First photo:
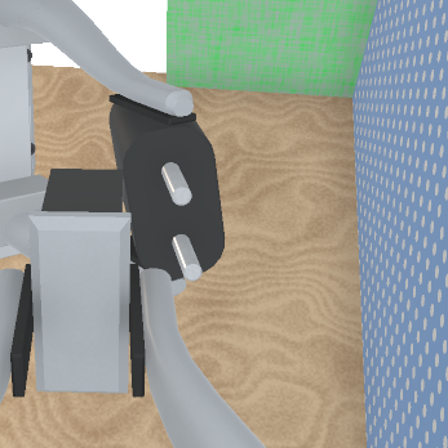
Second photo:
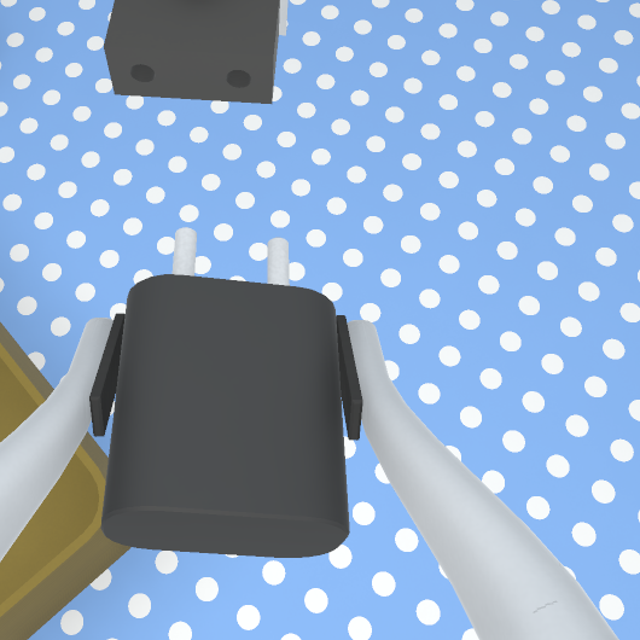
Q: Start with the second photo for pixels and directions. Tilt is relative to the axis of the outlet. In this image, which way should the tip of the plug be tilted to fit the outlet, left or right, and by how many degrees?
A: Right, 4 degrees

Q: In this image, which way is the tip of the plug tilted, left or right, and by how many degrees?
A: Left, 4 degrees

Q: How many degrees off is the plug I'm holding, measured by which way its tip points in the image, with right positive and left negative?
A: -4°

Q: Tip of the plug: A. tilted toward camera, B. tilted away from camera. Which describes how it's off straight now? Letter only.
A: B

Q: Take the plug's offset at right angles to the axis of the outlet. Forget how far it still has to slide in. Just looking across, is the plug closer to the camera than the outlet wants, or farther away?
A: farther away

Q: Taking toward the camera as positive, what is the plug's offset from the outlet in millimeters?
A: -19 mm

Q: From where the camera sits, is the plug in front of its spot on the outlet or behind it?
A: behind

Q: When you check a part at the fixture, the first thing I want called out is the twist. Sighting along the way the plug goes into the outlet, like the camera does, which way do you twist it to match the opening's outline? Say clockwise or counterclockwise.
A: counterclockwise

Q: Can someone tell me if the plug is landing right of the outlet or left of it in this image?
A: It's landing right of it.

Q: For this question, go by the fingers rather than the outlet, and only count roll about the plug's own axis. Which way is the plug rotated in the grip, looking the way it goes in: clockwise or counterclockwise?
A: clockwise
